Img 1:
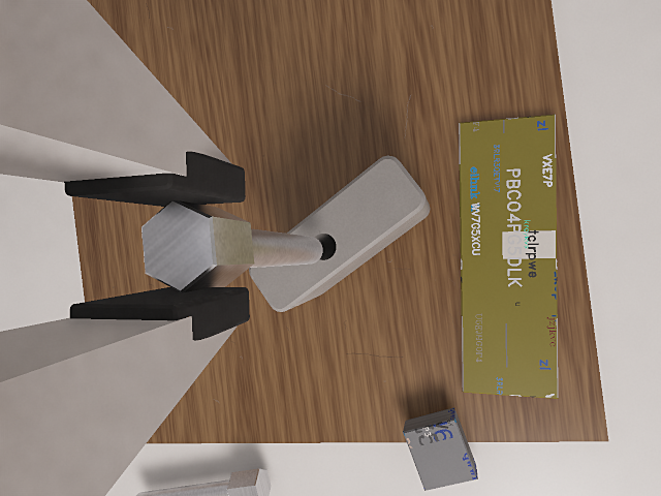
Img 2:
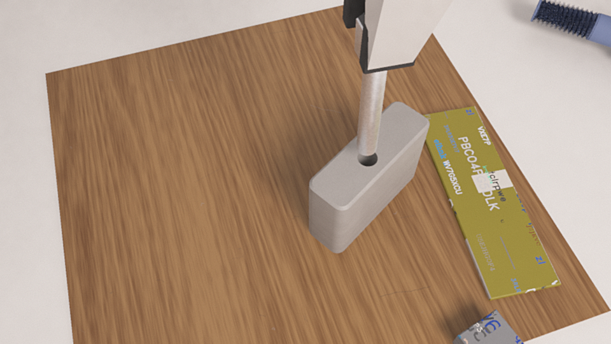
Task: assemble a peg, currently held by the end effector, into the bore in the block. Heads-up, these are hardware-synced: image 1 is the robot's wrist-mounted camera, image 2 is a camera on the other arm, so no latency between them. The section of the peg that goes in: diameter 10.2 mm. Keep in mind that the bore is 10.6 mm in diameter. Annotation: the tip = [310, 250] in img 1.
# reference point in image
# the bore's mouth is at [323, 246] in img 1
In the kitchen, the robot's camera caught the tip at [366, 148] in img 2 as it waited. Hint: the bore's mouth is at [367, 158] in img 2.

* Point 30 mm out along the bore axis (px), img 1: [298, 248]
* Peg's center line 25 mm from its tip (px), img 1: [285, 249]
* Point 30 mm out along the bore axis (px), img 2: [373, 122]
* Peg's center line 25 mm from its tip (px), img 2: [369, 115]
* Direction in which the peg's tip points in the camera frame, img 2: [0.03, 0.56, 0.82]
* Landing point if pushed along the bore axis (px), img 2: [364, 160]
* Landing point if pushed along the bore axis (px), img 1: [318, 249]

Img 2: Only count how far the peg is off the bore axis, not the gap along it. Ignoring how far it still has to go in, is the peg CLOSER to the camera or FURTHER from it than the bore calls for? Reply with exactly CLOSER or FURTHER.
CLOSER

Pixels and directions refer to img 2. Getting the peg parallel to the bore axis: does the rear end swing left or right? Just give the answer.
Right

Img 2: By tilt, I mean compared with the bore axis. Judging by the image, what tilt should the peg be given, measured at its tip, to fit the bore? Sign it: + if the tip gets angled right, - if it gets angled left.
-1.7°

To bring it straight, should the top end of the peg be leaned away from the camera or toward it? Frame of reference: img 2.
Lean it 1.7 degrees toward the camera.

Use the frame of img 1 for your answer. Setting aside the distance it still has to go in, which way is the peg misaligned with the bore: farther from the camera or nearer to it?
Farther
